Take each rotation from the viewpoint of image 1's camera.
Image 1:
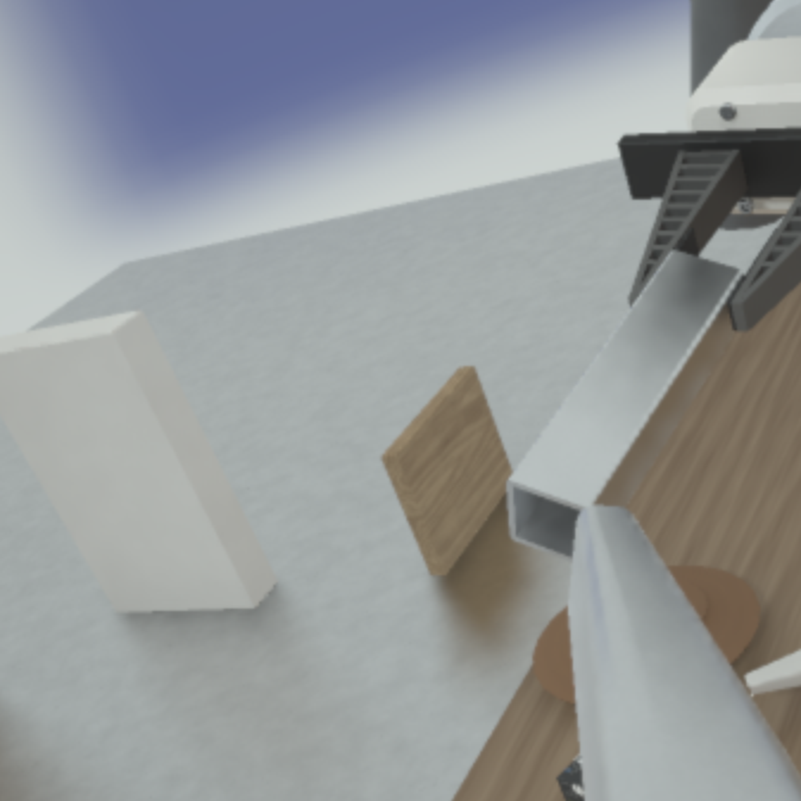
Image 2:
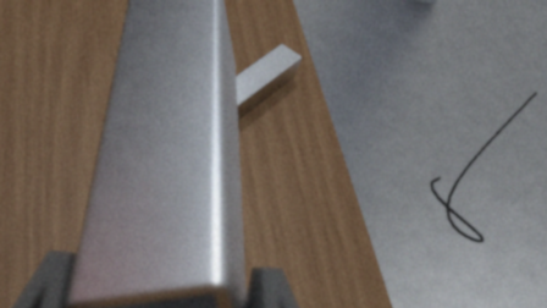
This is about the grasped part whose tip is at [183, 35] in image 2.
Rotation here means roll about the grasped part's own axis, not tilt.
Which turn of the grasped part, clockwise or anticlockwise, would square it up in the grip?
Anticlockwise
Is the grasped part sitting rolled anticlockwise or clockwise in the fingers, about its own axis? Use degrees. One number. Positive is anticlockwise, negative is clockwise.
-17
